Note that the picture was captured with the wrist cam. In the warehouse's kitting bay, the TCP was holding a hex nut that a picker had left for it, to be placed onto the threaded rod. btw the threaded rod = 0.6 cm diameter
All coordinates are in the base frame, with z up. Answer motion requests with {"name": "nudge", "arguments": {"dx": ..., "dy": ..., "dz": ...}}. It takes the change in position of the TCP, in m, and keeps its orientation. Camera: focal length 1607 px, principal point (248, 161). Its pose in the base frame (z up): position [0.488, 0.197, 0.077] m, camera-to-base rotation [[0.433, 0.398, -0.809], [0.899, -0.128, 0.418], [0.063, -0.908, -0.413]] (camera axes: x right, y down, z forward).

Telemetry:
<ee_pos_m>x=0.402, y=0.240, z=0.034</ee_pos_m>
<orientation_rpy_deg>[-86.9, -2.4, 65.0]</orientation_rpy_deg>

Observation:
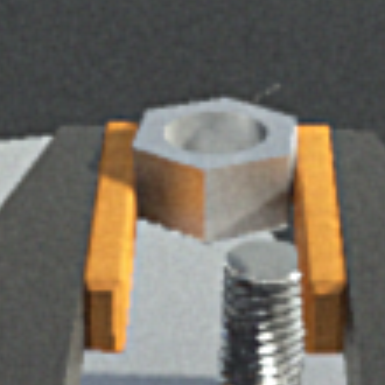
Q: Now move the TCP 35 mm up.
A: {"name": "nudge", "arguments": {"dx": 0.000, "dy": 0.000, "dz": 0.035}}

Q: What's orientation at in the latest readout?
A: [-86.9, -2.4, 65.0]

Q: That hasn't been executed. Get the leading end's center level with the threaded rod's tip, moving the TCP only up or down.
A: {"name": "nudge", "arguments": {"dx": 0.000, "dy": 0.000, "dz": -0.006}}
